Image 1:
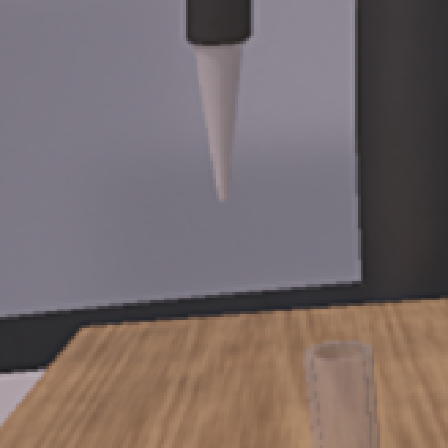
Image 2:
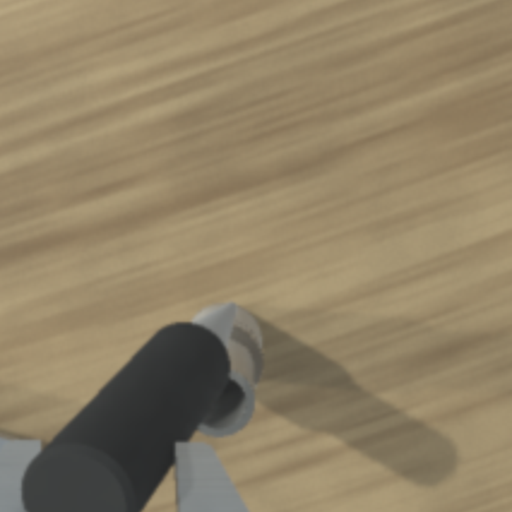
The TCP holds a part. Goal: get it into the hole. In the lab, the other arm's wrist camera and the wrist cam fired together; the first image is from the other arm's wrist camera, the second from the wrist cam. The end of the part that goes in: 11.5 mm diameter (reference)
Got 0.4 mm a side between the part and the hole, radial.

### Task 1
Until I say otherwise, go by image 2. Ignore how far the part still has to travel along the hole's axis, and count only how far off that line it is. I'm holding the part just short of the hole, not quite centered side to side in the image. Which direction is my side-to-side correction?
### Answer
Leftward.
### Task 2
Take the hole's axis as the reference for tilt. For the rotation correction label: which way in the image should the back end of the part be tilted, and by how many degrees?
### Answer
Right, 10.7°
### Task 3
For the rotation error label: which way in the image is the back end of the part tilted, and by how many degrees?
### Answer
Left, 10.7°
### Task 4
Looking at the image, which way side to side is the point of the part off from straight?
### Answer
Right
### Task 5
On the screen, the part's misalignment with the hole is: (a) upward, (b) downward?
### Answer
(a) upward
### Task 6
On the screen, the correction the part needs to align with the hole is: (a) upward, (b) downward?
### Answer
(b) downward
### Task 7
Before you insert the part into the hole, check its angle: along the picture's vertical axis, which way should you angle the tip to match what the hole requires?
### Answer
Down
